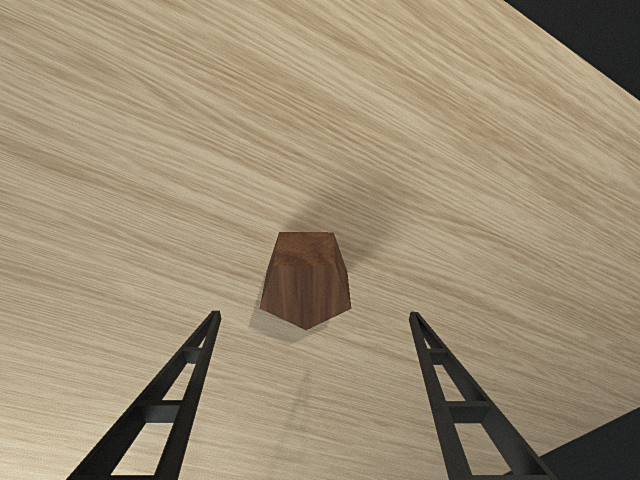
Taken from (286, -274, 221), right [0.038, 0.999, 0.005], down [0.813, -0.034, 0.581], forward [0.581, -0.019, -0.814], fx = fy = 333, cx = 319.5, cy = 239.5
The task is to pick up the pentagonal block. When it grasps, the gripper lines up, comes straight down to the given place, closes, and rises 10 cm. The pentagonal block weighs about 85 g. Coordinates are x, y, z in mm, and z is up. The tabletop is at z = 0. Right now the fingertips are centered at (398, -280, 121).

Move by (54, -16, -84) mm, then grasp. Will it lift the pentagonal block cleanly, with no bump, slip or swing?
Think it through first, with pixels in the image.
Open fingertips: (241, 278) and (353, 279)
Their height above the table: 37 mm
Way in: clear.
The fingers overlap it by 6 mm from their tips.
Width at the pads: 55 mm
Once gripped, the pads press on it about 20° from head-on.
Weight: about 85 g
Center of mass: (306, 278), 13 mm horizontally from the middle of where it's gripped
The pads can hold that.
Answer: Yes.

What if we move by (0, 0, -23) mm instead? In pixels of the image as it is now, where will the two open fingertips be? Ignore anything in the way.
(231, 279) and (399, 280)

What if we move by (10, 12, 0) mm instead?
(251, 328) and (433, 329)

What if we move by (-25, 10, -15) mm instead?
(240, 247) and (432, 249)

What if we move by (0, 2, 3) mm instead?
(223, 320) and (415, 321)

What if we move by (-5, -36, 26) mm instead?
(103, 360) and (329, 361)

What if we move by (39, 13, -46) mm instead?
(272, 301) and (406, 302)

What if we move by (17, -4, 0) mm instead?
(219, 339) and (396, 340)

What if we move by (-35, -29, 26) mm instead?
(85, 305) and (347, 307)
